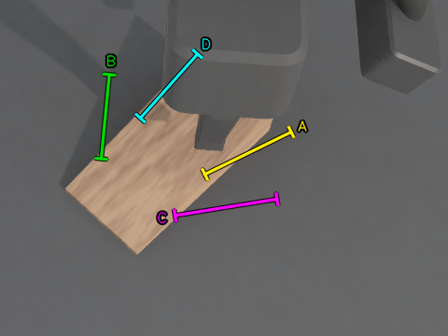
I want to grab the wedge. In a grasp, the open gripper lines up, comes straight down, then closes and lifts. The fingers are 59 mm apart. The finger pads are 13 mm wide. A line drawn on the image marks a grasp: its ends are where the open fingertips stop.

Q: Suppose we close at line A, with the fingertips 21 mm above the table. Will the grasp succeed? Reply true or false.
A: false
